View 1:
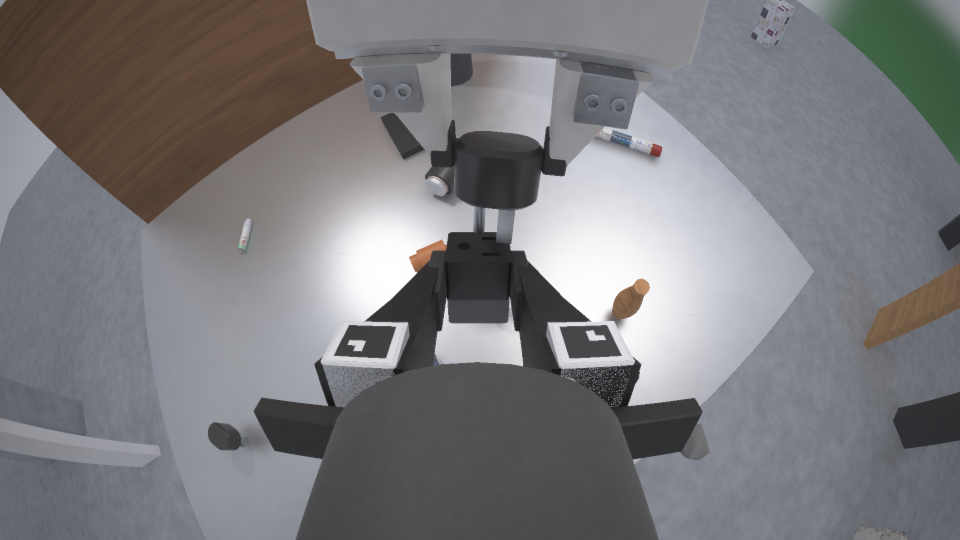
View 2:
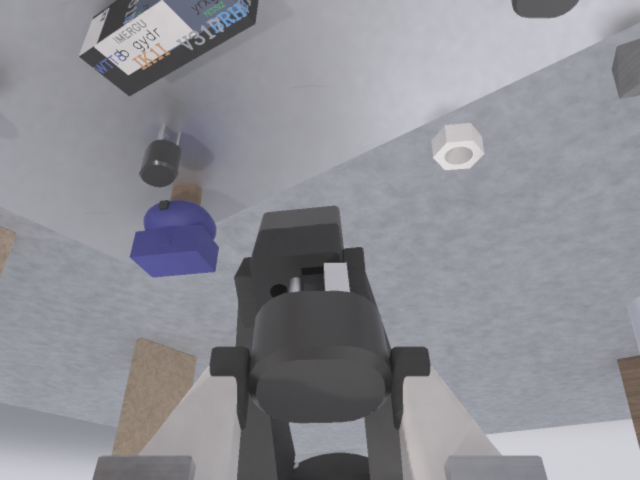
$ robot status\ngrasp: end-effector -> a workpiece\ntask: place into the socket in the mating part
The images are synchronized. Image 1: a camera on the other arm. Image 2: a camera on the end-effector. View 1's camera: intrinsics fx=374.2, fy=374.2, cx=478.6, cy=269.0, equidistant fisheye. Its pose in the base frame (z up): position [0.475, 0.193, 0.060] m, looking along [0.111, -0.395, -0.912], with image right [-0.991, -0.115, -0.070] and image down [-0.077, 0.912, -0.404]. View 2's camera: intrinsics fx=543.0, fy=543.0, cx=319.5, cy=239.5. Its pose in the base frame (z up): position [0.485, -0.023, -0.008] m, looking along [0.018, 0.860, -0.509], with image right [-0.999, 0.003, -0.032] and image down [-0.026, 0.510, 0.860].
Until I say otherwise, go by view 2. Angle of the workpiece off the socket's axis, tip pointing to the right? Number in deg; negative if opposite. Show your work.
Tip at (316, 282)
30 mm back along its center line: (319, 357)
If it were straight, that would be at (312, 350)
The difference has a component of 7.8 px to the right
At about 4.19 px/mm, that's 7.8 / 4.19 = 1.9 mm
Its back end leans asin(1.9 / 30) = 4° that way, so its tip points to the left
Final answer: -4
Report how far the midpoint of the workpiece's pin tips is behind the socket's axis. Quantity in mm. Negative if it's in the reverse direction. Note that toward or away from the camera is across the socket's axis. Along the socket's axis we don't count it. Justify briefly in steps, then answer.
View 2: tip at (316, 282), socket at (299, 290)
View 1: tip at (492, 233), socket at (478, 246)
Let g be the gap along the axis, d the offset away from view 2's camera, and s the offset to the right in view 2
s ≈ 4.9 mm
In view 2 it looks -2.8 mm out along the axis: 0.55 g + 0.84 d - 0.02 s = -2.8
In view 1 it looks 5.5 mm out along the axis: 0.86 g - 0.51 d - 0.11 s = 5.5
Solving: g = 3.7 mm, d = -5.6 mm
Final answer: -5.6
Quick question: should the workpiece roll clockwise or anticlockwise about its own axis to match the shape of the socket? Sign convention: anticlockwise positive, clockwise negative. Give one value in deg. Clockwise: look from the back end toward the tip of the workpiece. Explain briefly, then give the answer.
Across its tip, its midline runs from (288, 283) to (345, 282)
Matched to the socket, that would run from (288, 286) to (345, 279)
So it's rolled about 7° clockwise
Final answer: 7
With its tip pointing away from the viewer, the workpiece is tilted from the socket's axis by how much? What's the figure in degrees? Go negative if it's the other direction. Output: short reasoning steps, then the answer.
Tip at (316, 282)
30 mm back along its center line: (319, 357)
If it were straight, that would be at (312, 350)
The difference has a component of 7.1 px away from the viewer
At about 3.29 px/mm, that's 7.1 / 3.29 = 2.2 mm
Its back end leans asin(2.2 / 30) = 4° that way, so its tip points toward the viewer
Final answer: -4
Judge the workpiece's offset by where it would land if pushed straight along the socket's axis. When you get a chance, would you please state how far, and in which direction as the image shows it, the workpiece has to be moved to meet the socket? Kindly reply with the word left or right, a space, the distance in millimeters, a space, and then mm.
left 4.9 mm
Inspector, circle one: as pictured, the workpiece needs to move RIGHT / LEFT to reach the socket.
Left
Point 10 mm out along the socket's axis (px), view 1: (478, 224)
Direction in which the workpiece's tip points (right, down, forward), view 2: [-0.03, -0.53, 0.85]
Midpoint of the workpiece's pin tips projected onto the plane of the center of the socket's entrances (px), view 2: (317, 276)
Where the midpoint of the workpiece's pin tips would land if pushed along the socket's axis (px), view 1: (492, 240)
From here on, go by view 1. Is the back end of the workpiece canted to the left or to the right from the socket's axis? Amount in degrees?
Right, 3°
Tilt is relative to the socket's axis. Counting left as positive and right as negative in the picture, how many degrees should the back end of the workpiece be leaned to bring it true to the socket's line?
3°
